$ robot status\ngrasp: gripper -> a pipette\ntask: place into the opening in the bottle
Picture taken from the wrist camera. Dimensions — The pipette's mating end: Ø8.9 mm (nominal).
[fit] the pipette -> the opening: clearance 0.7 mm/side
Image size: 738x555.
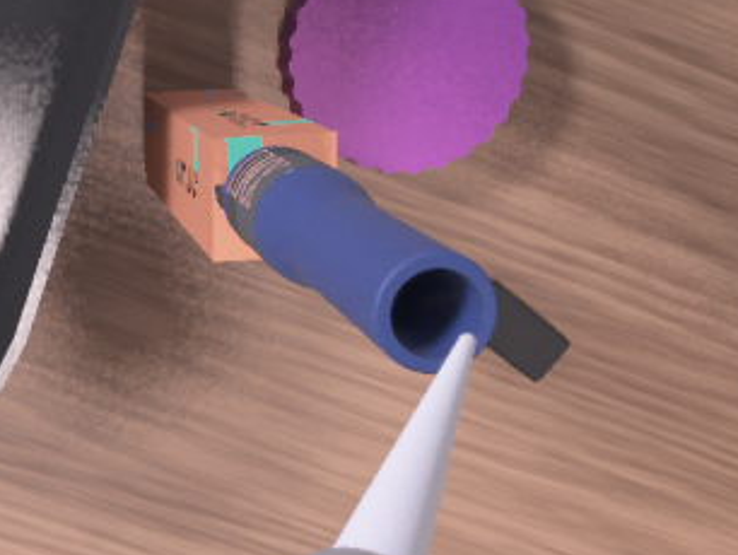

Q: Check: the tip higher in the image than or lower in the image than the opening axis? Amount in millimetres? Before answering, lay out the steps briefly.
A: Tip at (467, 341), opening at (436, 313)
Gap along the axis ≈ 7.5 mm
Pushed straight in, it lands at (447, 326)
Its miss has a component of 12.7 px down in the image
Scale that way ≈ 8.89 px/mm
Offset = 12.7 / 8.89 = 1.4 mm
Final answer: lower, 1.4 mm
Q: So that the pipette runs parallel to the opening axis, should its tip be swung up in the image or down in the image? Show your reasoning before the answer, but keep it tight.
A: Tip at (467, 341)
30 mm back along its center line: (402, 502)
If it were straight, that would be at (567, 413)
The difference has a component of 103.6 px down in the image
At about 10.64 px/mm, that's 103.6 / 10.64 = 9.7 mm
Its back end leans asin(9.7 / 30) = 19° that way, so its tip points up in the image
Final answer: down
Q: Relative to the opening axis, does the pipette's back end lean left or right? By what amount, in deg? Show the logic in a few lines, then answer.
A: Tip at (467, 341)
30 mm back along its center line: (402, 502)
If it were straight, that would be at (567, 413)
The difference has a component of 141.2 px left
At about 11.04 px/mm, that's 141.2 / 11.04 = 12.8 mm
Its back end leans asin(12.8 / 30) = 25° that way, so its tip points right
Final answer: left, 25 degrees
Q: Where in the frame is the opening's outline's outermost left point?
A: (390, 313)
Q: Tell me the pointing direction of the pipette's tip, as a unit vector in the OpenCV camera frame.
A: [0.43, -0.51, 0.75]
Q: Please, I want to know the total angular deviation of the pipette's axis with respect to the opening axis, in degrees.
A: 32 degrees
